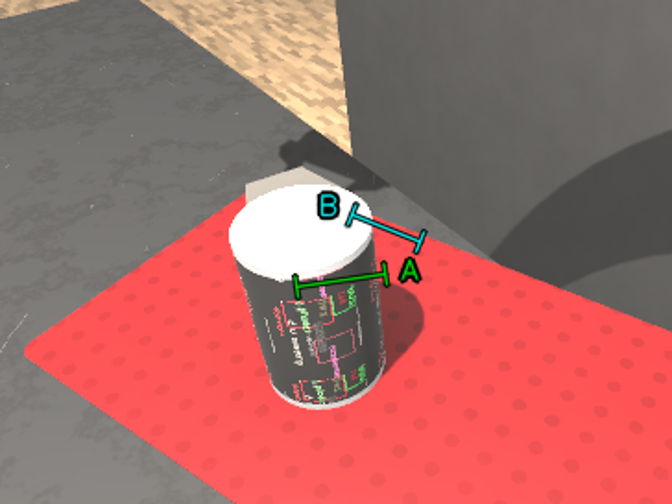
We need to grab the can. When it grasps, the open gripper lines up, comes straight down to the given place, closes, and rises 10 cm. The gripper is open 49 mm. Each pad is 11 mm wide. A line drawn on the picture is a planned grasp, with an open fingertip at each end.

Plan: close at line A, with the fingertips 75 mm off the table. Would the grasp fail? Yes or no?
Yes
